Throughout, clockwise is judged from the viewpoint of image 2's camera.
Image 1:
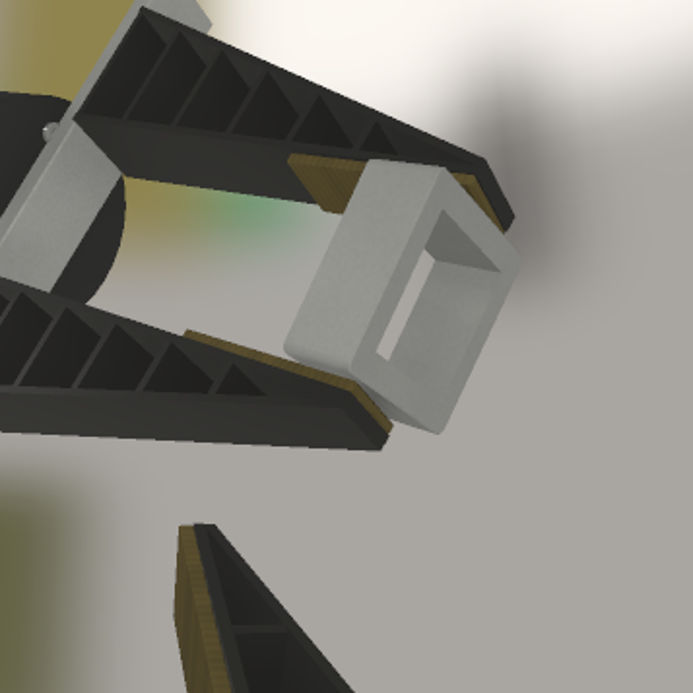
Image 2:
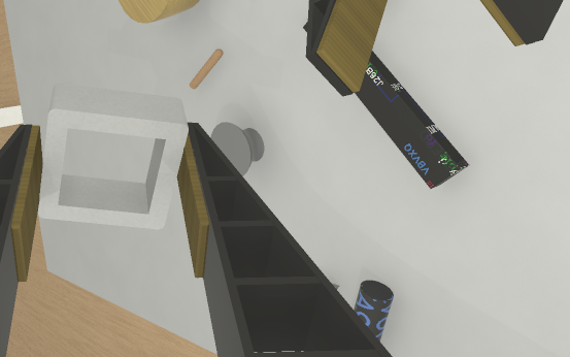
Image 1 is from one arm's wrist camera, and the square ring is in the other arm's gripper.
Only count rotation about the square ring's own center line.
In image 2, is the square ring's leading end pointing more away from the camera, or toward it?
Away
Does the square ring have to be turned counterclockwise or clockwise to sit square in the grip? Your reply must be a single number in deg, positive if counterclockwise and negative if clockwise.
8.7
